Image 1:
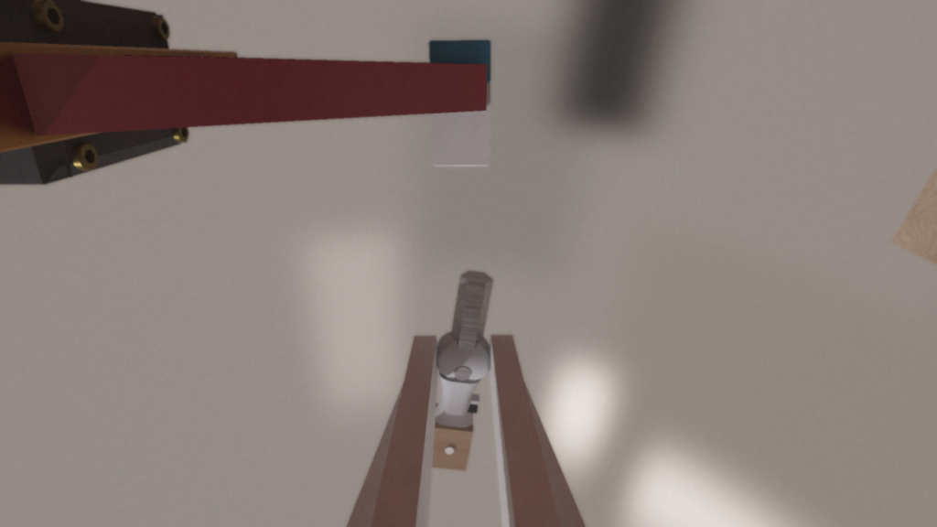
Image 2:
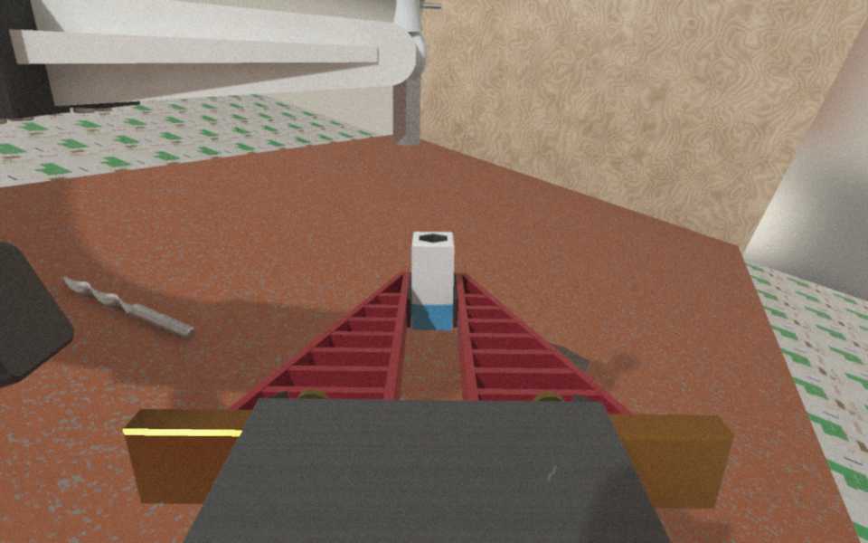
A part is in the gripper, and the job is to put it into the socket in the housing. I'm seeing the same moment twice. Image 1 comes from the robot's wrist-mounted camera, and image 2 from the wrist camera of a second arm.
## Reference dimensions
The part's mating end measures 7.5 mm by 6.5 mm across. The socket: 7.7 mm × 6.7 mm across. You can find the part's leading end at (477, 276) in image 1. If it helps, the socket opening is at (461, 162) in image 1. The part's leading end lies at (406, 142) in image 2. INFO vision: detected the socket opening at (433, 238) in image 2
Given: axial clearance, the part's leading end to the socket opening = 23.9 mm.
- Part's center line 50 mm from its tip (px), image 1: (446, 453)
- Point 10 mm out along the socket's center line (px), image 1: (461, 207)
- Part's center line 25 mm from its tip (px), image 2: (407, 32)
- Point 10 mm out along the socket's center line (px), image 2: (433, 200)
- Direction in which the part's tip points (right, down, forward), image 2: [-0.04, 0.87, 0.50]
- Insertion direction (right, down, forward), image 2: [-0.02, 0.93, 0.36]
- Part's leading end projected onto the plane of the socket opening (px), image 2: (406, 234)
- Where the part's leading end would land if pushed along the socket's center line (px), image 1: (477, 168)
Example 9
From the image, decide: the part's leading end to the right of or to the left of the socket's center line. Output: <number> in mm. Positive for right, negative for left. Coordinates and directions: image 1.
3.3
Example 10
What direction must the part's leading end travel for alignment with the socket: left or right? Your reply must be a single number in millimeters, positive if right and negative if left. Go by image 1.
-3.3
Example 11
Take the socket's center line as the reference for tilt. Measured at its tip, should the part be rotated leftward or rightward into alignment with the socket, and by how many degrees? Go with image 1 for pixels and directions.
Leftward, 9°
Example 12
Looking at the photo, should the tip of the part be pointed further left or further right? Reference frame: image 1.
It should be pointed further left.
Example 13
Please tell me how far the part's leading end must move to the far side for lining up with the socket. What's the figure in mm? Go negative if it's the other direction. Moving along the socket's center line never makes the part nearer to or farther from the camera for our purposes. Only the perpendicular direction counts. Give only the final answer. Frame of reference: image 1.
7.0
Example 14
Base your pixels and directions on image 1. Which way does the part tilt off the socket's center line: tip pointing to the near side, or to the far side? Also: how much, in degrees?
Near side, 1°
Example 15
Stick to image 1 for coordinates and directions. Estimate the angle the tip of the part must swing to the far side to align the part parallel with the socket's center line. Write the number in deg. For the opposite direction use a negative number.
1
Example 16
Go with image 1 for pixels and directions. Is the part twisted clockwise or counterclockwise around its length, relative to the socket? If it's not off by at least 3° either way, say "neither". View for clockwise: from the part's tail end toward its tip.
neither
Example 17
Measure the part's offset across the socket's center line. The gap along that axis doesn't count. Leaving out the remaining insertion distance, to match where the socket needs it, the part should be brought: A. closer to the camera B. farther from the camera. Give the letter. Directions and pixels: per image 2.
A
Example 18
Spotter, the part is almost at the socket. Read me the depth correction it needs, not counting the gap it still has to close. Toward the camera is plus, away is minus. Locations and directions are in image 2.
+3.4 mm
